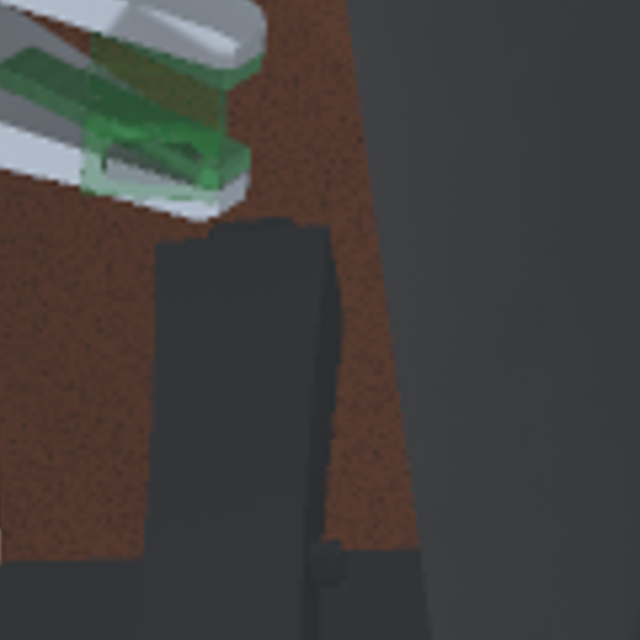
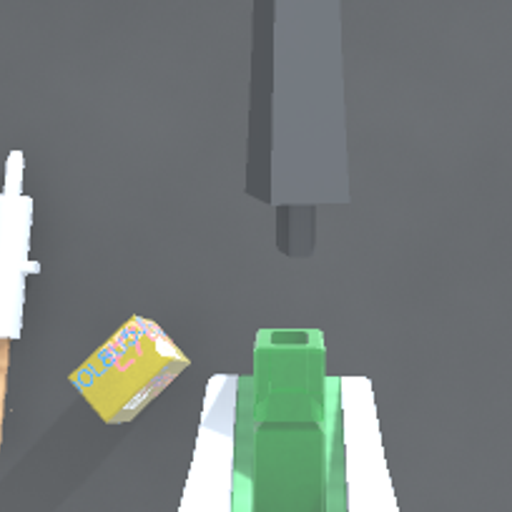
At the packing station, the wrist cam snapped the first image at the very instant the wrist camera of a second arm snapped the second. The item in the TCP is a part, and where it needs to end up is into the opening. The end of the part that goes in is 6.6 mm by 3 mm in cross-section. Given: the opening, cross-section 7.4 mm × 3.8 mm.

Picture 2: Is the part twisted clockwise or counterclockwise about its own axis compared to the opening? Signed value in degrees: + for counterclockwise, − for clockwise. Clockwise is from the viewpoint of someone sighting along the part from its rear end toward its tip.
15

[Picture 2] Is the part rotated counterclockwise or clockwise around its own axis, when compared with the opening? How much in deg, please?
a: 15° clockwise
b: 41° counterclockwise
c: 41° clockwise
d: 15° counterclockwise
d

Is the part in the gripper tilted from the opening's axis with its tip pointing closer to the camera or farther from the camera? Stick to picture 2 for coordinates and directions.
Farther

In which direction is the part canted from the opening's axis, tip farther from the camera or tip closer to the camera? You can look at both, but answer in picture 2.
Farther

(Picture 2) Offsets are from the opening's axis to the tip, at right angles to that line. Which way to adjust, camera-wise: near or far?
Near.

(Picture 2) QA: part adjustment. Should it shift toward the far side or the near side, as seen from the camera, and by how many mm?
Near side, 7.5 mm
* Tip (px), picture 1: [253, 235]
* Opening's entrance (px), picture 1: [152, 162]
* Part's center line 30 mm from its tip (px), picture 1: [236, 509]
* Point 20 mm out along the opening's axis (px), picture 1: [146, 323]
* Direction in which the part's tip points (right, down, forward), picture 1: [0.07, -0.61, 0.79]
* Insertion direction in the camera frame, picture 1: [0.02, -0.62, 0.78]
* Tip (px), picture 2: [295, 252]
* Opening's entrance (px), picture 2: [289, 337]
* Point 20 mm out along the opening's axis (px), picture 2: [290, 139]
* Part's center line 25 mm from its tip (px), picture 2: [294, 19]
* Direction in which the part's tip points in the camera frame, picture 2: [0.00, 1.00, 0.07]
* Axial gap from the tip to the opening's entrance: 7.8 mm
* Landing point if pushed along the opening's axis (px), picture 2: [294, 323]
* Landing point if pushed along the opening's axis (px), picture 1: [252, 176]

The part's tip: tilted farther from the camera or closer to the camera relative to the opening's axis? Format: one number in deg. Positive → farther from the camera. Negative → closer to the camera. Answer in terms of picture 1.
1
